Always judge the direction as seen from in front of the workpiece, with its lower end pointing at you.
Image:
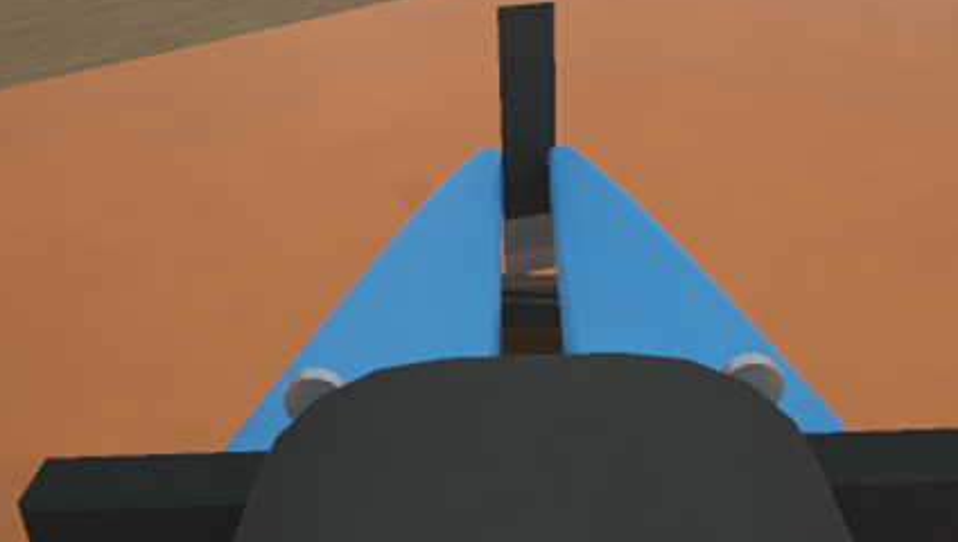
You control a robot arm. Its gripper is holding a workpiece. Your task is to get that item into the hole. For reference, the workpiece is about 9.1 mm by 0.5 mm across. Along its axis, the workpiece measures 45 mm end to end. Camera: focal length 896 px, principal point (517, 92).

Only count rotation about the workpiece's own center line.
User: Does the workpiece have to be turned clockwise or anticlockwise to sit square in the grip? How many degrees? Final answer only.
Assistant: anticlockwise, 19 degrees
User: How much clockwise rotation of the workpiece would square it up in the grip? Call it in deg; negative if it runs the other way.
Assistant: -19
